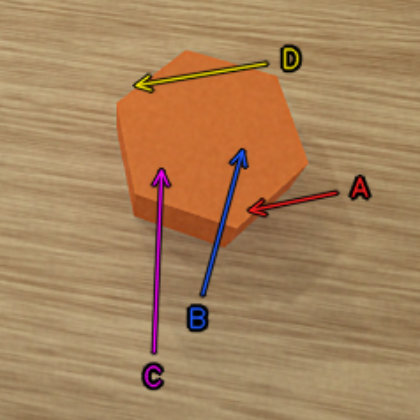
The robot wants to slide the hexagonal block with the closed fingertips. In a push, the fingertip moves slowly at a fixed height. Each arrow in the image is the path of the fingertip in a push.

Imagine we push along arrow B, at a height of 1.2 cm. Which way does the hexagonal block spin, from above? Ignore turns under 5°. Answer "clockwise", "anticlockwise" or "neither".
anticlockwise

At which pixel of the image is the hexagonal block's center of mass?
(204, 146)

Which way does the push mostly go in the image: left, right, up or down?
up
